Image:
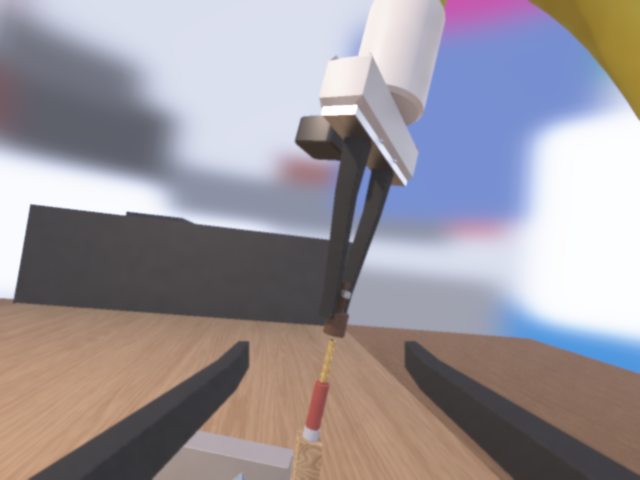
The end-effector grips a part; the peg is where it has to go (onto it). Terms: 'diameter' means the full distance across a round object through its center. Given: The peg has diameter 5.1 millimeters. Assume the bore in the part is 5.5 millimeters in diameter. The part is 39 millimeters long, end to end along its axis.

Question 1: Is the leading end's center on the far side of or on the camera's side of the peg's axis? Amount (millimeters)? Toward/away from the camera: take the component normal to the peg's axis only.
Can't tell exactly from this view: somewhere between 8.0 mm to the camera's side and 7.0 mm to the far side. I'd look again from closer, or from another side.
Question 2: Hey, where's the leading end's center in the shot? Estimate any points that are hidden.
(333, 334)
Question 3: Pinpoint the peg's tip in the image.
(332, 339)
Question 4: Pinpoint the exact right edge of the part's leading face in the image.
(344, 337)
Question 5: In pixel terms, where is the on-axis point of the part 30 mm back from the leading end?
(342, 293)
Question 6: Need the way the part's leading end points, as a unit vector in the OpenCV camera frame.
[-0.23, 0.97, -0.09]
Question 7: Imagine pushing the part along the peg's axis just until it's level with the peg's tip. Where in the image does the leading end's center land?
(332, 339)
